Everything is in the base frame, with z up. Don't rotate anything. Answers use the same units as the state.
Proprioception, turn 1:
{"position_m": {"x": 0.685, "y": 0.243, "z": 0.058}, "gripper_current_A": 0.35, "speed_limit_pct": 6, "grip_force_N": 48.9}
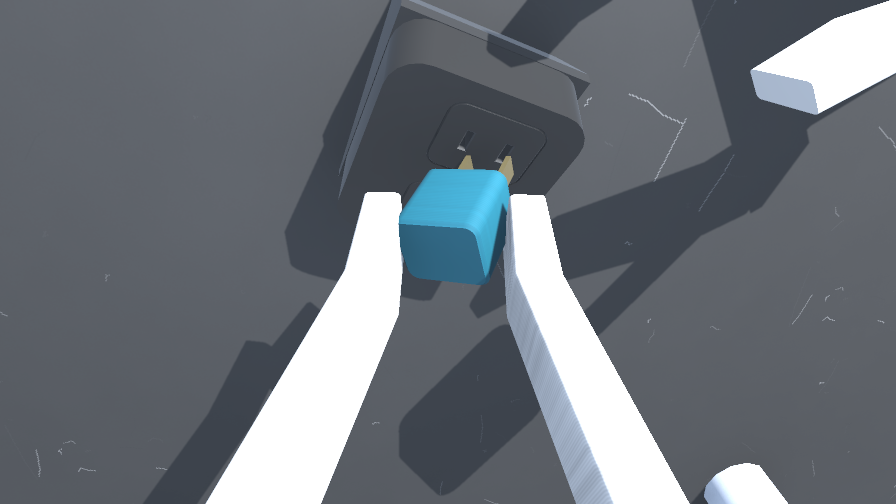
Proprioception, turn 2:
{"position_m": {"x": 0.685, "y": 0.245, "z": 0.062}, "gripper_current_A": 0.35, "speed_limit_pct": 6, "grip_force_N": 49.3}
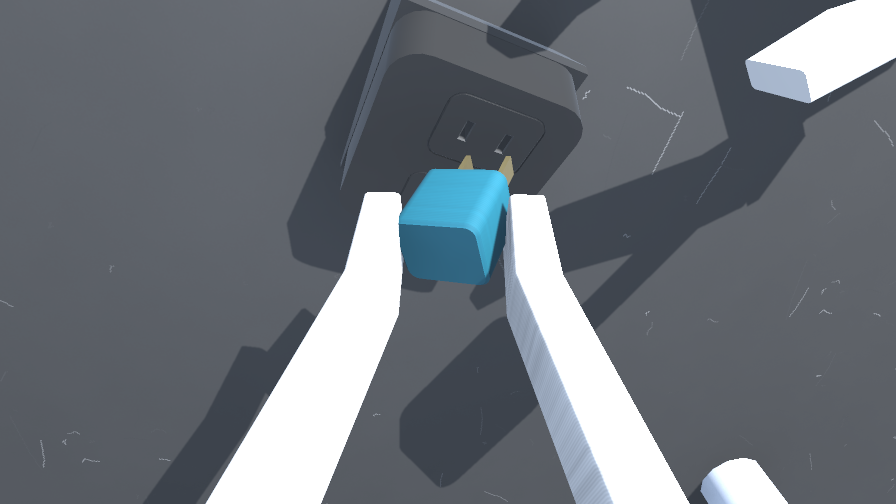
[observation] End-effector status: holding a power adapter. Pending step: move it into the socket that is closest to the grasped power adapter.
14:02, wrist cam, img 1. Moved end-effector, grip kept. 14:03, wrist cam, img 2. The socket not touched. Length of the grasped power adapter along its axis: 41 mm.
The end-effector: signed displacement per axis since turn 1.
{"x": 0.000, "y": 0.002, "z": 0.004}
